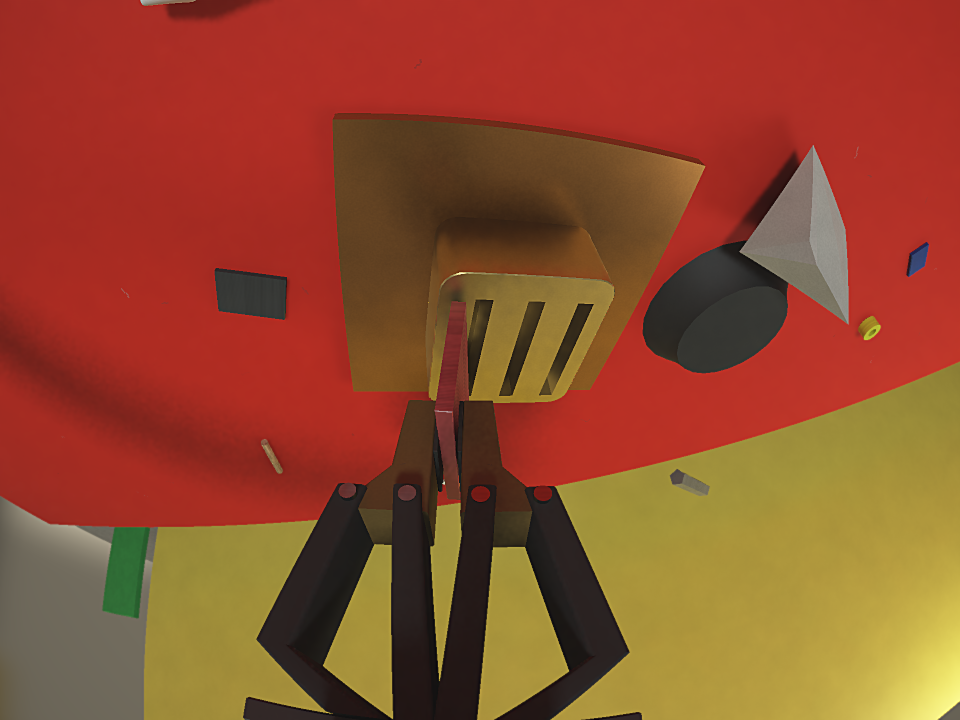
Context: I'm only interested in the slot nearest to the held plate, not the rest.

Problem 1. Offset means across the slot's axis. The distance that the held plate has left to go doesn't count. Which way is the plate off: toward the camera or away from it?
Toward the camera, 4 mm.
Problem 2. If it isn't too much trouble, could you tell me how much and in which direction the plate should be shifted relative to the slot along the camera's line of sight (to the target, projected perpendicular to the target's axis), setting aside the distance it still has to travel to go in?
4 mm away from the camera
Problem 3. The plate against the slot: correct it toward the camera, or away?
away
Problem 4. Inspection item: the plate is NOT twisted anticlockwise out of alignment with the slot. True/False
False
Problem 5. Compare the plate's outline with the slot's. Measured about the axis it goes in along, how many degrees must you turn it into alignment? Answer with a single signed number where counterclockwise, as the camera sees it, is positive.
-8 degrees
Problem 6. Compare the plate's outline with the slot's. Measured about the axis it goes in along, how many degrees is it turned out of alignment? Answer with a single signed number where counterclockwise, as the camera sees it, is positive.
+8 degrees
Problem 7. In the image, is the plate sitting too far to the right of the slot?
No
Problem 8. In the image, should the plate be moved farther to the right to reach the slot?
Yes
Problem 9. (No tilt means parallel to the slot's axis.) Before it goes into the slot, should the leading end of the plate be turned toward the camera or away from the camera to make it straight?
toward
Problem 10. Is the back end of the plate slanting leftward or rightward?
It slants leftward.
